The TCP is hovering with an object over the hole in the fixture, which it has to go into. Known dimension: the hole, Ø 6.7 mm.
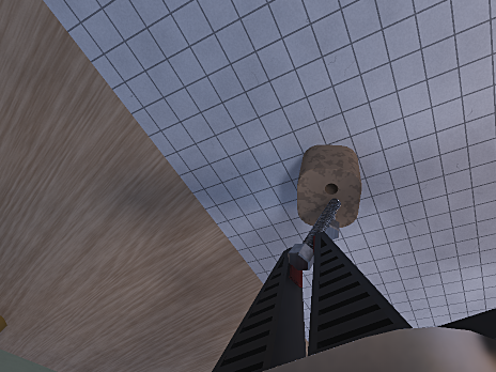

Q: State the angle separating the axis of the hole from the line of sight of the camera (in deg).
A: 33
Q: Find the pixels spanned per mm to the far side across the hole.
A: 1.7
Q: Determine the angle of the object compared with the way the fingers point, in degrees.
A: 25
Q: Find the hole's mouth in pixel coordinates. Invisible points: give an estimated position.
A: (331, 189)
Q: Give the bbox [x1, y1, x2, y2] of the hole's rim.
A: [324, 183, 338, 194]
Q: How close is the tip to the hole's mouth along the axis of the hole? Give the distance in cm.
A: 0.3 cm
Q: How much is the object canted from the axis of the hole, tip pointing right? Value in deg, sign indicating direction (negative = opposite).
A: 20
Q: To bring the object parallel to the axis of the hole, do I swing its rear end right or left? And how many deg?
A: 20° right
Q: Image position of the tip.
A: (335, 202)
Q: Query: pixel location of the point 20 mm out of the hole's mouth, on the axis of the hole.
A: (331, 213)
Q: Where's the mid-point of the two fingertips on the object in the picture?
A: (307, 246)
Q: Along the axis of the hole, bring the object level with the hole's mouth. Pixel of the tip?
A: (335, 199)
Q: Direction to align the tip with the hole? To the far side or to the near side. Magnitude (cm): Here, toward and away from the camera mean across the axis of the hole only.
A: 0.6 cm to the near side
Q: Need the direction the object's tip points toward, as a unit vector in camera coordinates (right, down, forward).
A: [0.42, -0.54, 0.73]
